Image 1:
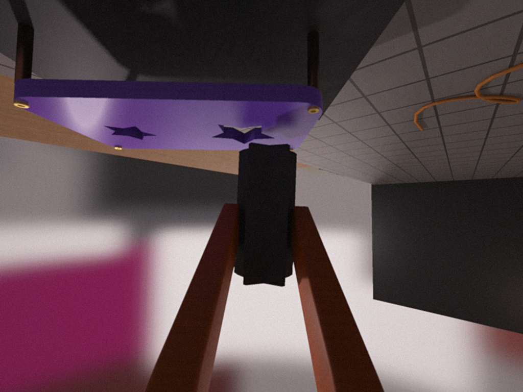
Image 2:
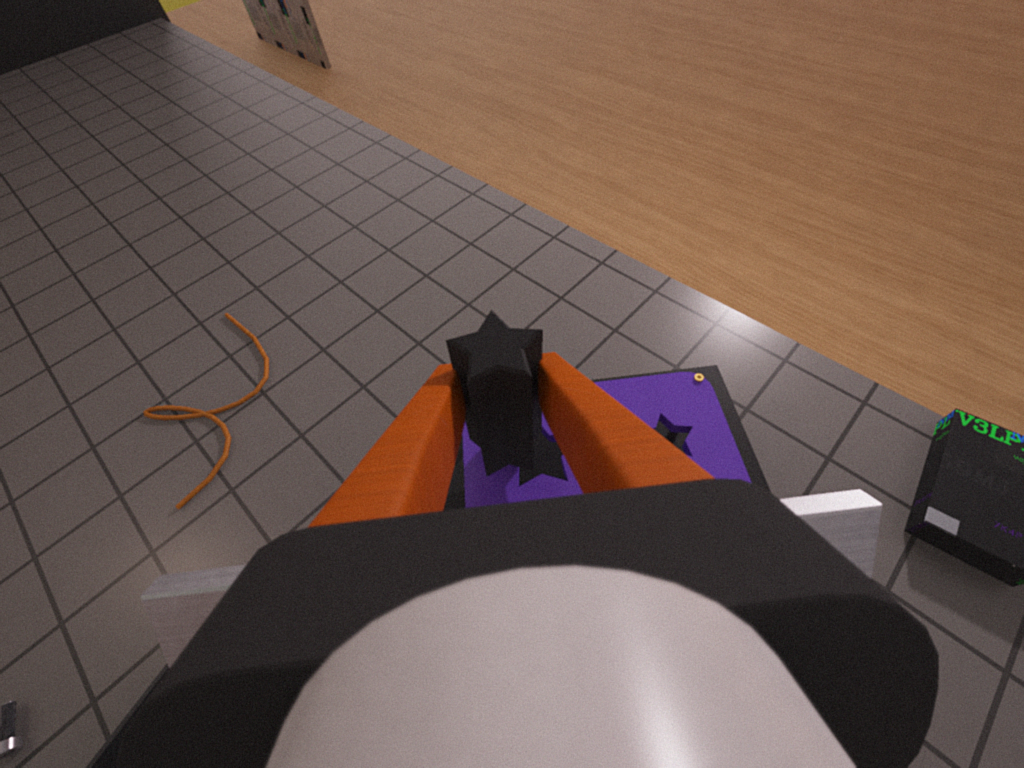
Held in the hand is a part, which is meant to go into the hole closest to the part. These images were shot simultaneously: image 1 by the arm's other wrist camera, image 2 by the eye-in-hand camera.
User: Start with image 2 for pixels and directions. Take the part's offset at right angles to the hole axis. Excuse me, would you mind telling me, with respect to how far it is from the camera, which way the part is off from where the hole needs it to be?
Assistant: Too far from the camera

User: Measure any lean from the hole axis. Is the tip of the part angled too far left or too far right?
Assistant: Too far left

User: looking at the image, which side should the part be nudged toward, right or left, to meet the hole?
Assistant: right

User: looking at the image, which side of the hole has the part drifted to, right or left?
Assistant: left

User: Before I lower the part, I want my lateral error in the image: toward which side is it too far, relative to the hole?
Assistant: The left.
